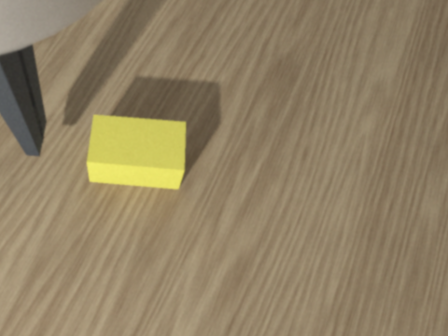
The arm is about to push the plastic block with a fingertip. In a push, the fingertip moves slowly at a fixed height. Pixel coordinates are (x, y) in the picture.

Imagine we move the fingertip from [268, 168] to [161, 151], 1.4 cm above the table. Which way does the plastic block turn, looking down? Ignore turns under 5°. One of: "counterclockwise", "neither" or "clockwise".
neither
